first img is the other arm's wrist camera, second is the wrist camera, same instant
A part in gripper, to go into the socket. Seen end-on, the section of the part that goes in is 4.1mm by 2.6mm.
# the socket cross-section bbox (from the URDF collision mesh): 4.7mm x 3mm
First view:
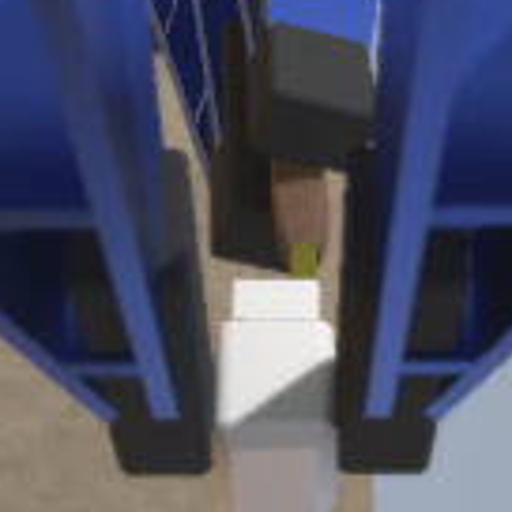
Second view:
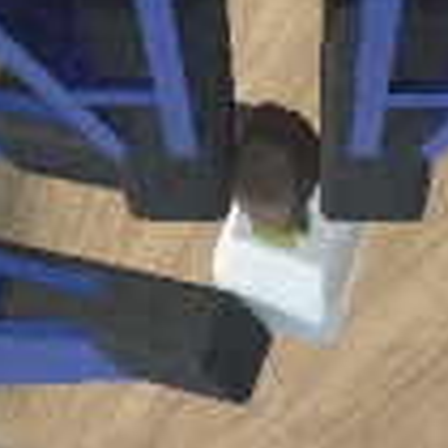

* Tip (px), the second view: (278, 232)

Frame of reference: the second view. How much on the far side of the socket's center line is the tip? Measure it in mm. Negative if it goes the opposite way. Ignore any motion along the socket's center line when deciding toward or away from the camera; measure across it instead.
-3.1

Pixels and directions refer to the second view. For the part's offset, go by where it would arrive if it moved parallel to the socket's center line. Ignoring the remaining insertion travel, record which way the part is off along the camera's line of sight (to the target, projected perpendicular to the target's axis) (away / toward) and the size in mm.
Toward, 3.1 mm
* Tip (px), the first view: (306, 289)
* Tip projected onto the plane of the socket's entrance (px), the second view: (278, 245)
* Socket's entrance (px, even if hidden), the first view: (275, 315)
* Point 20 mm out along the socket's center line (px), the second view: (291, 140)
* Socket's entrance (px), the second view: (290, 214)

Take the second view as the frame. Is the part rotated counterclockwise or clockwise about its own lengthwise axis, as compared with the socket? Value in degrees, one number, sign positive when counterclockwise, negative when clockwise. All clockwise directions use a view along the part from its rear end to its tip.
-6

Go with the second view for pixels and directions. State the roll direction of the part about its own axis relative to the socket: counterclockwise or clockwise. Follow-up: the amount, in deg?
Clockwise, 6°
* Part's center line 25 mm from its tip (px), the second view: (275, 126)
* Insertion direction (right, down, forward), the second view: [0.01, 0.35, 0.94]
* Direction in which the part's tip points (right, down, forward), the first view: [0.03, 0.72, -0.69]

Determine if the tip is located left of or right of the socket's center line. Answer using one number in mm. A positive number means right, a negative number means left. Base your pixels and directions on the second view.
-1.1

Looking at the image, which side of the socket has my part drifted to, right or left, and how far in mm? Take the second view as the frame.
Left, 1.1 mm
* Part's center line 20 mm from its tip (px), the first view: (298, 174)
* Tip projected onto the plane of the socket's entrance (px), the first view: (306, 314)
